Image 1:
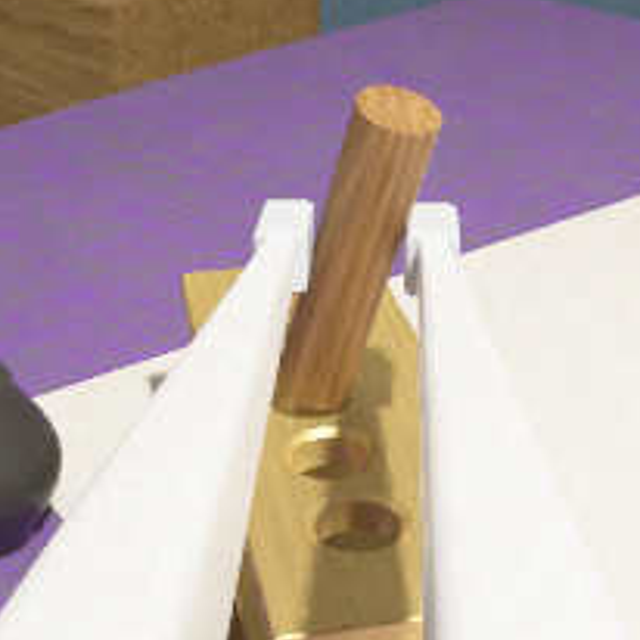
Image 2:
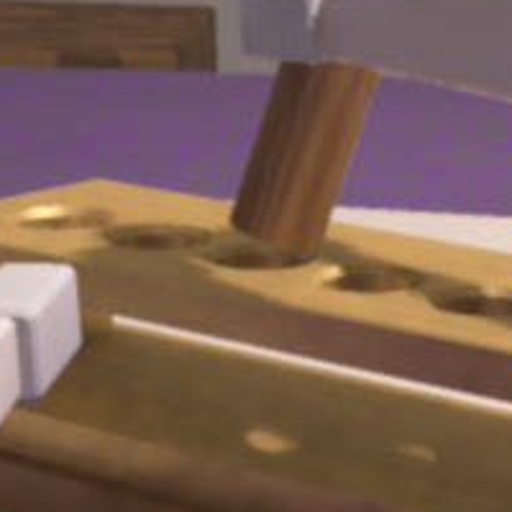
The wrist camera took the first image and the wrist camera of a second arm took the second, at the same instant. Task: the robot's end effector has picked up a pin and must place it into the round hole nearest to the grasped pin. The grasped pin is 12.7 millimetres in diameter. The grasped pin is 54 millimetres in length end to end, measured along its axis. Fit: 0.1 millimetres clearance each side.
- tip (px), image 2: [274, 233]
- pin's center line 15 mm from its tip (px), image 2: [309, 129]
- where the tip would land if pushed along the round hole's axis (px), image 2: [274, 258]
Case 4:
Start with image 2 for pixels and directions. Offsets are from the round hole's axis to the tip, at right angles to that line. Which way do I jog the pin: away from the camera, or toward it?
away
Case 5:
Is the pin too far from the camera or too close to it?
Too close to the camera, by 1.1 mm.
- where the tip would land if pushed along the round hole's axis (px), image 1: [314, 400]
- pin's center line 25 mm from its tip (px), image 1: [349, 267]
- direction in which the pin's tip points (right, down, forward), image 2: [-0.36, 0.90, 0.24]
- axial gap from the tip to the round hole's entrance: 3.4 mm
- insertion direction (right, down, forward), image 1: [-0.04, 0.90, 0.43]
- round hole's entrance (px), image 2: [261, 256]
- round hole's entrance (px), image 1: [309, 394]
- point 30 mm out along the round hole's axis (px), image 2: [256, 33]
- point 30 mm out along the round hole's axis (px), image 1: [307, 231]
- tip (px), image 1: [313, 383]
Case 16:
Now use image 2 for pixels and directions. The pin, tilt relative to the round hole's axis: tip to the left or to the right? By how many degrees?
18 degrees left
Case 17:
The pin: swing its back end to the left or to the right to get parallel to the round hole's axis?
left
